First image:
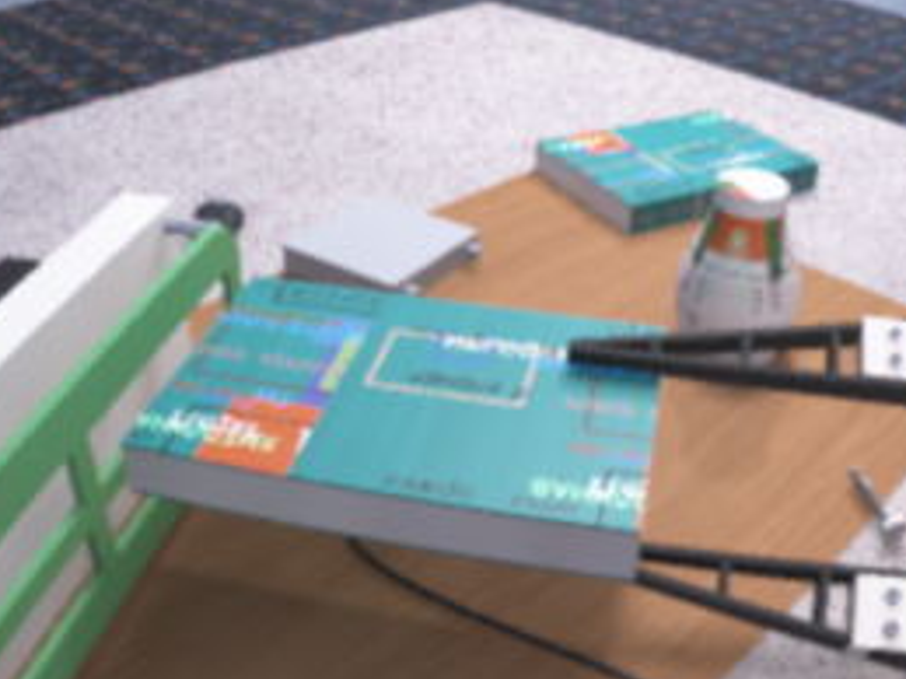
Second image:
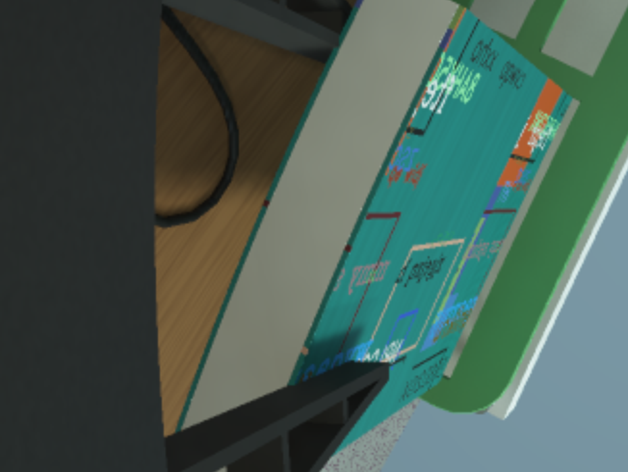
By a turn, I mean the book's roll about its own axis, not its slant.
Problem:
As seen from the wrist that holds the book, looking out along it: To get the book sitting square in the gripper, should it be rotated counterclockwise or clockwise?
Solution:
Counterclockwise
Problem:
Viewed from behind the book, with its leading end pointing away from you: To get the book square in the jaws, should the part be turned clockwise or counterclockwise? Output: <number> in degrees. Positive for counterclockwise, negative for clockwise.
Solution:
26
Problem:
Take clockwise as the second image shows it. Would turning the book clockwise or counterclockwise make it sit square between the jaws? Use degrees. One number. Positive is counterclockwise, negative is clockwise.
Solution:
26
